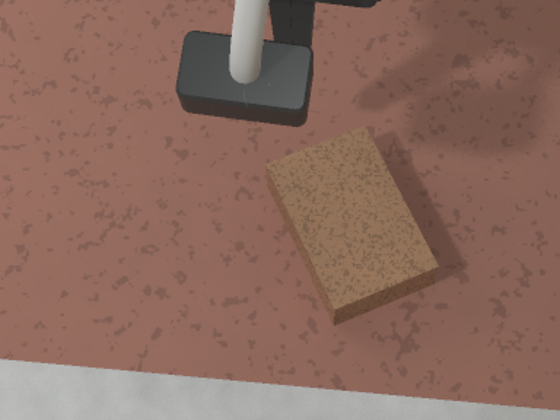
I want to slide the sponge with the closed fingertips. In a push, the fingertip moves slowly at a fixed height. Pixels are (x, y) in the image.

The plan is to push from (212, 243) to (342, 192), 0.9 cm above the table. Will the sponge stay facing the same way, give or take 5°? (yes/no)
no
